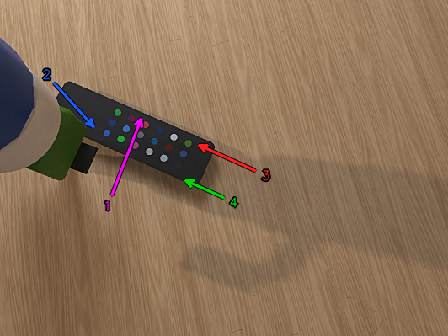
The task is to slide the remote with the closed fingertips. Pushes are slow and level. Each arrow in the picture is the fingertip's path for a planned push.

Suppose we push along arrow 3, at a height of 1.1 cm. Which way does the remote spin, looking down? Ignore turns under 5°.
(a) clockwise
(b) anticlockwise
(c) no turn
c
